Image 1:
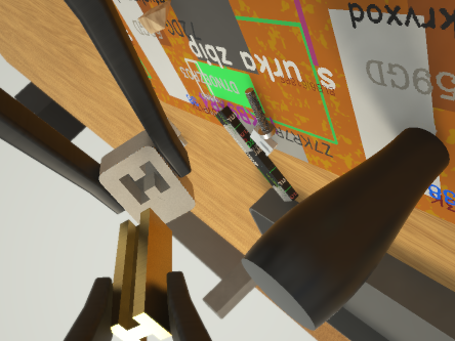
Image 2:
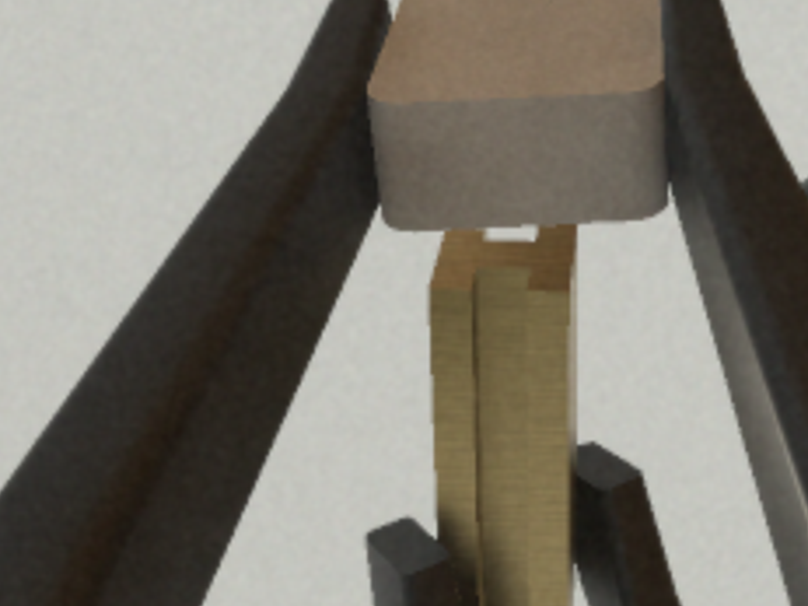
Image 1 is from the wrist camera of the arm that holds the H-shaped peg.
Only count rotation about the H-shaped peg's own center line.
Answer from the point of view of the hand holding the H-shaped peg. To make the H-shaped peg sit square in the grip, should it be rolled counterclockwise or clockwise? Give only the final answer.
clockwise
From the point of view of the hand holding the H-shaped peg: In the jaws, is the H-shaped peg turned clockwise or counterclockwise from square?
counterclockwise
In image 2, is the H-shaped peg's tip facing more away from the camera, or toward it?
toward
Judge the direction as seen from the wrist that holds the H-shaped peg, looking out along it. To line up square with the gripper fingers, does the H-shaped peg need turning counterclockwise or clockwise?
clockwise
